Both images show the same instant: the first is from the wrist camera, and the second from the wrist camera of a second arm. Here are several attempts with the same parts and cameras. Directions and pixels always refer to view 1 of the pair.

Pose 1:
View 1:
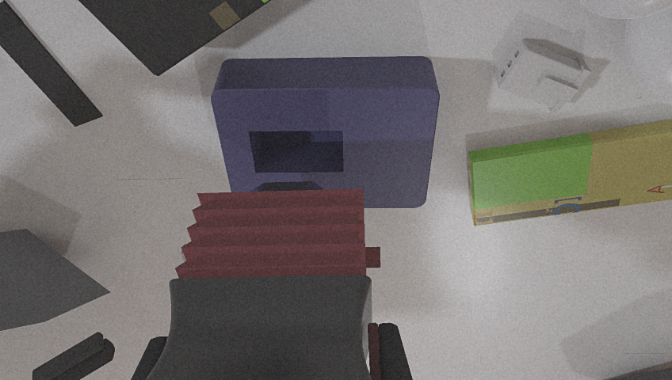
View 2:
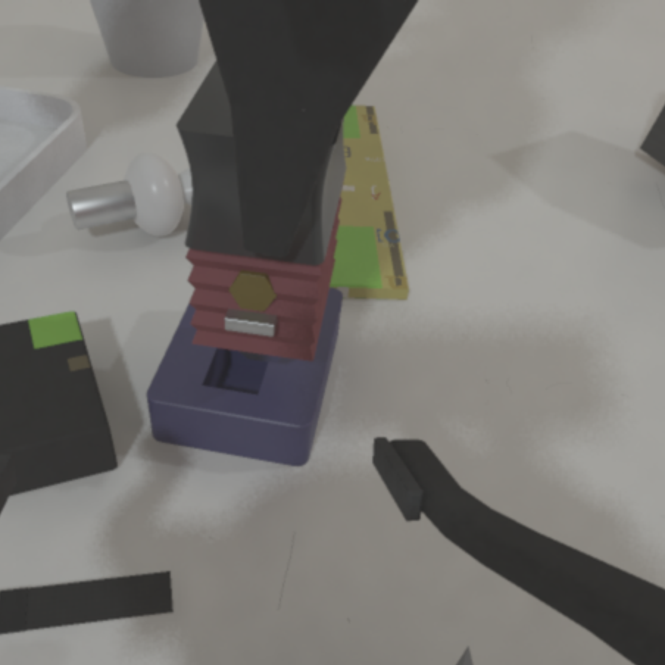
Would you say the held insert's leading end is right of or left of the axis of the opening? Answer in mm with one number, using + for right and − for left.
-0.8

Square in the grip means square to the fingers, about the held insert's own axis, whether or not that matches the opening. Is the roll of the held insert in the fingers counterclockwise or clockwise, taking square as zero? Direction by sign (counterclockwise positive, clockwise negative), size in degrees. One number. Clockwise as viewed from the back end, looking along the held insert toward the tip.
-4

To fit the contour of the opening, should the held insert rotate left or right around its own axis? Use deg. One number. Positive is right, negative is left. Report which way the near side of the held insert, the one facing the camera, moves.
1

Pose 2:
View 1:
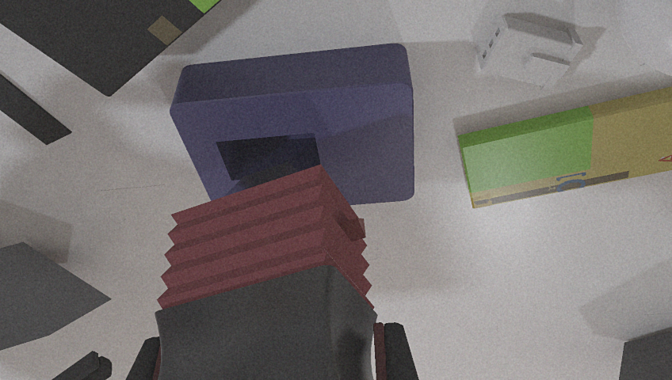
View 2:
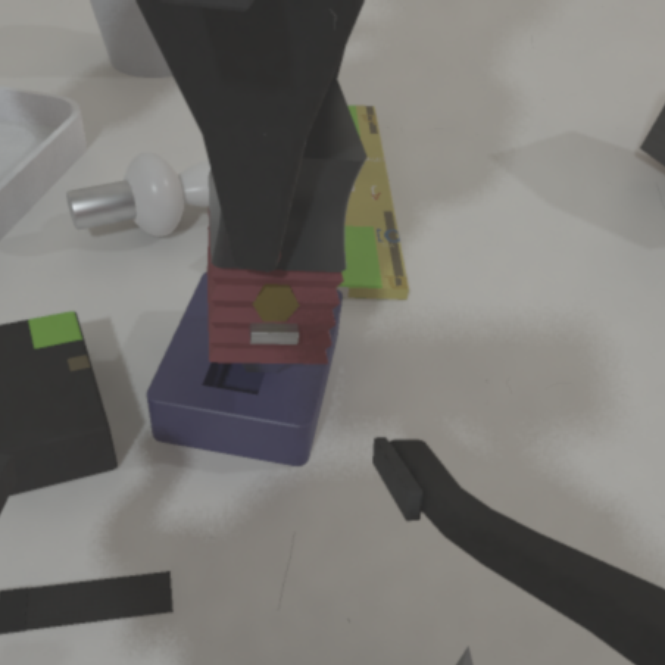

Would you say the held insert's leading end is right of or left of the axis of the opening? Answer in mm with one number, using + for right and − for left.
0.8

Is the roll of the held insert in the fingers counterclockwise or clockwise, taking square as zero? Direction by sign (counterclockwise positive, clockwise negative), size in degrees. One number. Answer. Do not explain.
16

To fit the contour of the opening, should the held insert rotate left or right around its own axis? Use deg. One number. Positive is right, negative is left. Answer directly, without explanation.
16

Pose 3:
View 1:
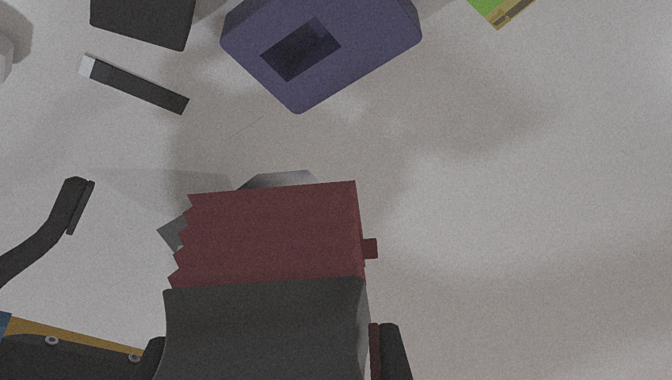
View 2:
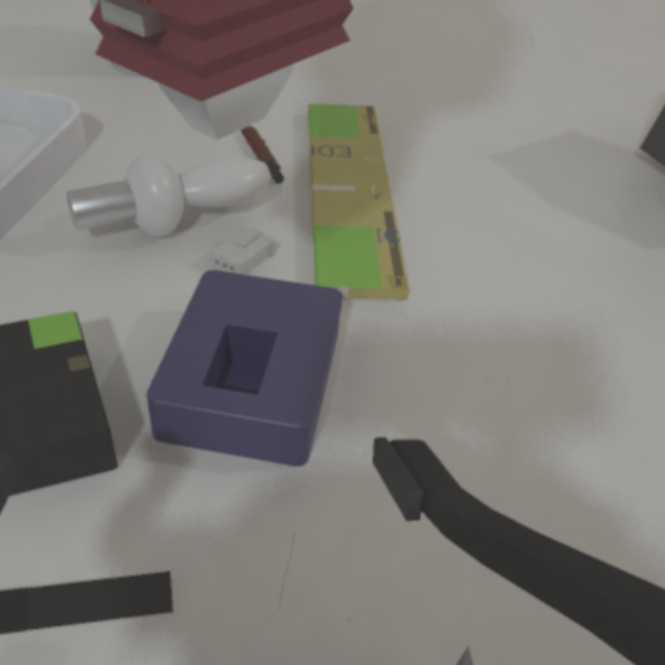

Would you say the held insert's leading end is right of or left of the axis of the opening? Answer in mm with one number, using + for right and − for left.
-1.7

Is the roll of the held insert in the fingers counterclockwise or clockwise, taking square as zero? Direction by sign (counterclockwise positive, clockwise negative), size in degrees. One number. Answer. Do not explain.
0

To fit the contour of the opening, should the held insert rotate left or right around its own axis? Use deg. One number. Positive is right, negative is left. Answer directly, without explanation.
-30

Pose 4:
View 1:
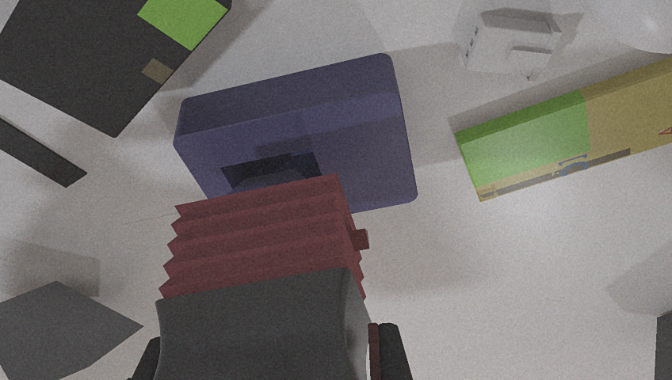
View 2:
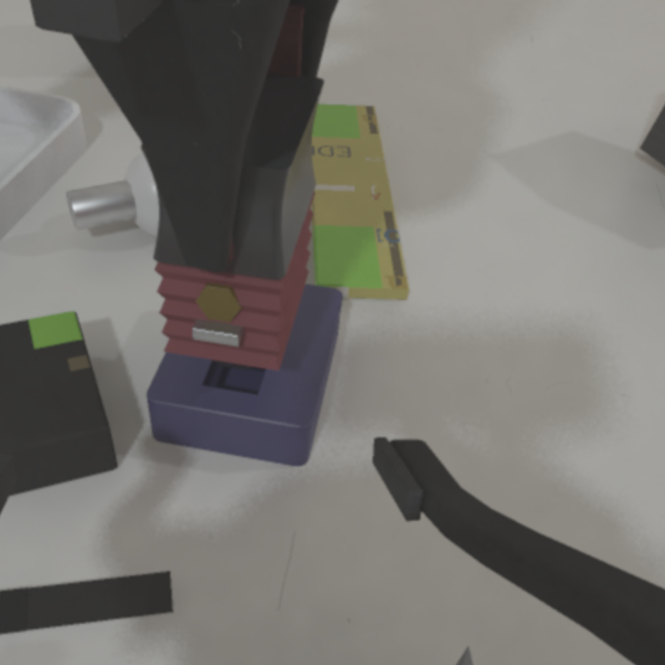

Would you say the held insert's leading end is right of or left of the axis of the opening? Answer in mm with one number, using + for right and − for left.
-0.1

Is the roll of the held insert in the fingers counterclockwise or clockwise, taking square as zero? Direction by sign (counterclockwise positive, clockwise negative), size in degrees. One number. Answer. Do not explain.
6

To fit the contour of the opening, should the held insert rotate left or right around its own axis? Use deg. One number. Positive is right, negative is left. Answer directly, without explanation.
0

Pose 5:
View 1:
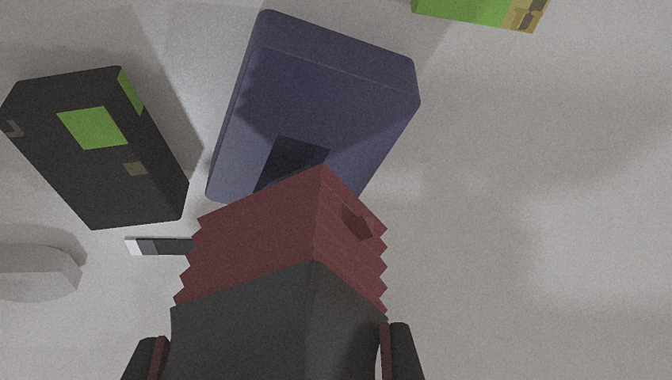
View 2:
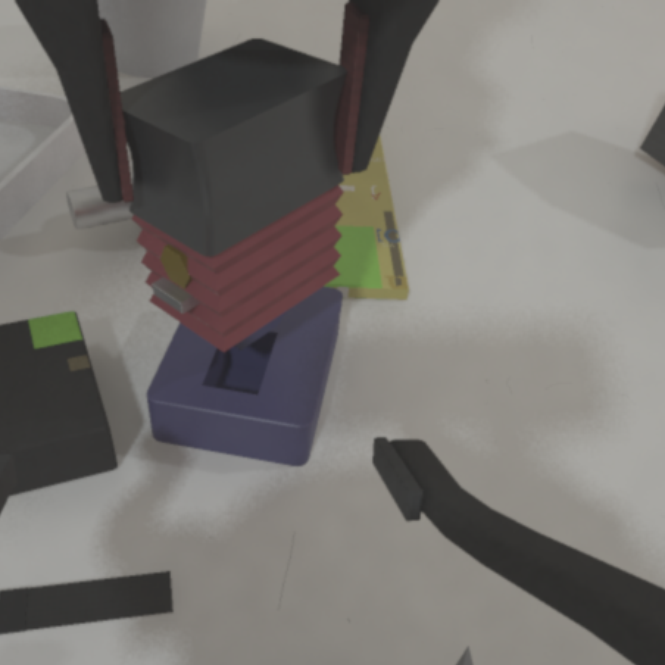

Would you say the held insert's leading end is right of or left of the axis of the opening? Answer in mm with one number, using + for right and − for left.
2.2

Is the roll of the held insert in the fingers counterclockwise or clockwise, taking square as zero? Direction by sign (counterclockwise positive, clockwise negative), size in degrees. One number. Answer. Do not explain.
28

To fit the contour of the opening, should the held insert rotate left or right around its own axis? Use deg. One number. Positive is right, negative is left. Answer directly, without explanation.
-33
